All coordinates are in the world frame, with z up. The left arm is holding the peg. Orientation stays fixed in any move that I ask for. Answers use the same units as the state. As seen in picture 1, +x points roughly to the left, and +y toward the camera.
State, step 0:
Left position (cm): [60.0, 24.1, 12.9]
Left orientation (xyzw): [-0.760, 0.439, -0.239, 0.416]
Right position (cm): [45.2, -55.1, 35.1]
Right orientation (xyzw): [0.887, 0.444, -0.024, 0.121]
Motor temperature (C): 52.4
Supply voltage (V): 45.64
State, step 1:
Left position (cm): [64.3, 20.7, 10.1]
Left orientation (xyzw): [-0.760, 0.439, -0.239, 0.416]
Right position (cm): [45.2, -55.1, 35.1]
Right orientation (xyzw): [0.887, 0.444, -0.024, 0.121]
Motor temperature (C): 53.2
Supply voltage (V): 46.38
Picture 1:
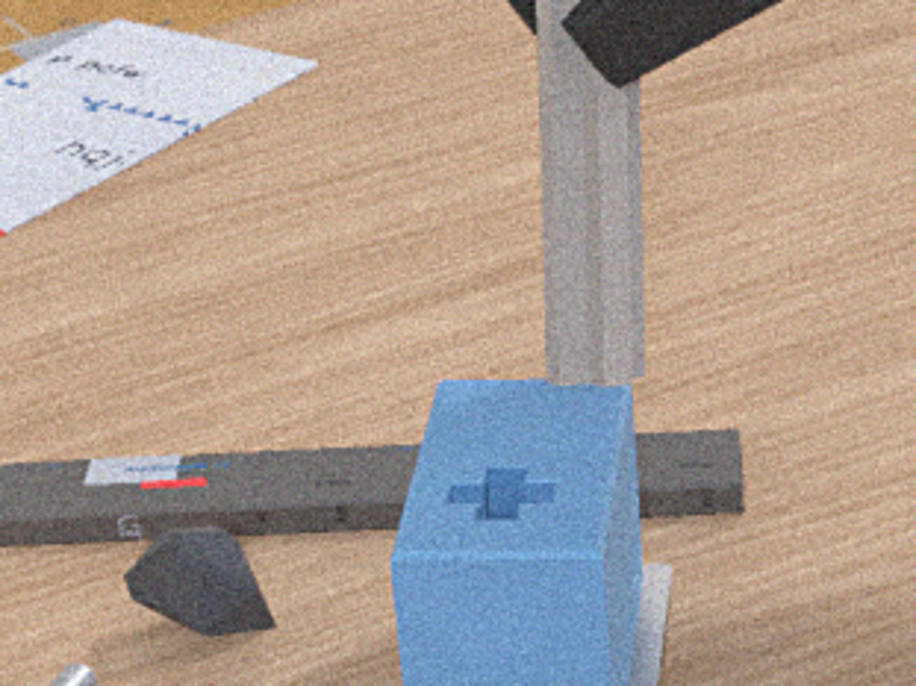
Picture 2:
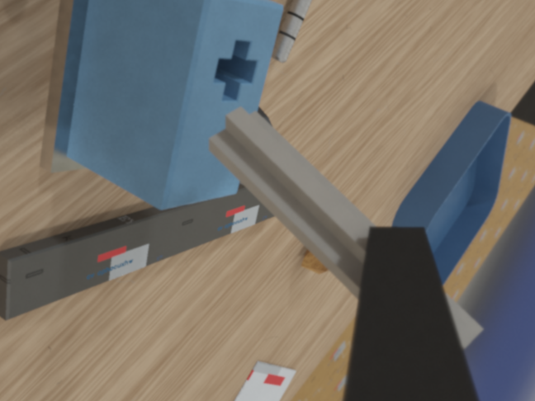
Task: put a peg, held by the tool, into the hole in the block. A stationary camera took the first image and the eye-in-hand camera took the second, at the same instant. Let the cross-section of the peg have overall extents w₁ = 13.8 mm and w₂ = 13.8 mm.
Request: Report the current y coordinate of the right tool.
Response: -55.1 cm
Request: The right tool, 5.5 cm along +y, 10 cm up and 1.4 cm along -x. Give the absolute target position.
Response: [43.8, -49.6, 45.1]
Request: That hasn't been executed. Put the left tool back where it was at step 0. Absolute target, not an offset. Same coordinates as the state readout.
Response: [60.0, 24.1, 12.9]
